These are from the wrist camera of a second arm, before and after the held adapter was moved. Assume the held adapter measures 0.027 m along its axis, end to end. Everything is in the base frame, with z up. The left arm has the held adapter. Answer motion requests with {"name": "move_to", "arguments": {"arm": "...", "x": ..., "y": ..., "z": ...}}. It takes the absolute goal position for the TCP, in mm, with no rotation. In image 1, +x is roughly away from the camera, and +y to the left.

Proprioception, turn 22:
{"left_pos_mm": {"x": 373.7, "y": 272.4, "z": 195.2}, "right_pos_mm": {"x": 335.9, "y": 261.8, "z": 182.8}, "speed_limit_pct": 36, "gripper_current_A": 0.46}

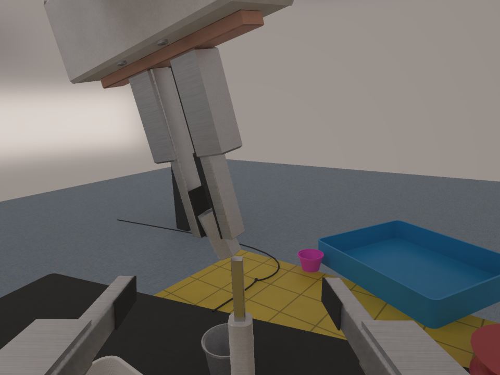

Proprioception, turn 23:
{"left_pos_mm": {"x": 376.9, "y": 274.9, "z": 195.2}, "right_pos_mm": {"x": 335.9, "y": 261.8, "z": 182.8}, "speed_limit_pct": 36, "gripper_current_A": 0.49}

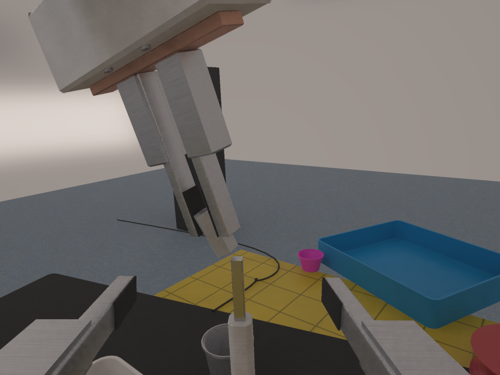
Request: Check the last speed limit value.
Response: 36%
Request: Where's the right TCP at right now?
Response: {"x": 335.9, "y": 261.8, "z": 182.8}
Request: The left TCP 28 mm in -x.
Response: {"name": "move_to", "arguments": {"arm": "left", "x": 348.9, "y": 274.9, "z": 195.2}}
